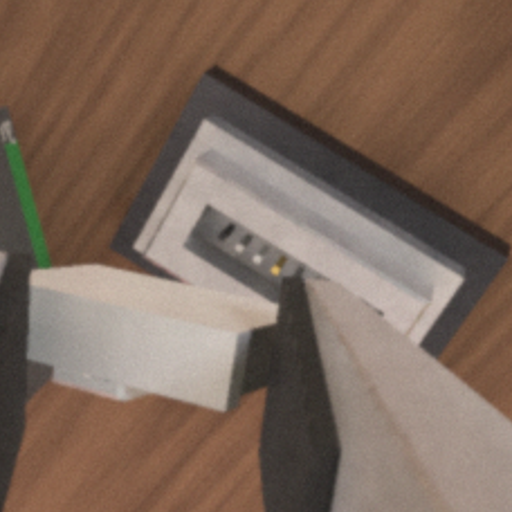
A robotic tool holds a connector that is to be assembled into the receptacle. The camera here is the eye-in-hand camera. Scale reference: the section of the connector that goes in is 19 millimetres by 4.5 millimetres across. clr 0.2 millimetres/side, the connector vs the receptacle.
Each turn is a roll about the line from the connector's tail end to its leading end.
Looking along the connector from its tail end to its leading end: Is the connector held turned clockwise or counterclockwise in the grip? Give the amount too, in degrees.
4° clockwise
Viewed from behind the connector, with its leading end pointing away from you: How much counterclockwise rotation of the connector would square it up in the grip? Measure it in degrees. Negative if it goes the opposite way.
+4
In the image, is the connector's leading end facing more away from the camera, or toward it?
away
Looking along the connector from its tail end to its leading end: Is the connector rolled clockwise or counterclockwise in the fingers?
clockwise
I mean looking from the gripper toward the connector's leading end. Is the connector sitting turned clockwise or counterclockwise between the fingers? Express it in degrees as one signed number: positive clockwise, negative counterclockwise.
+4
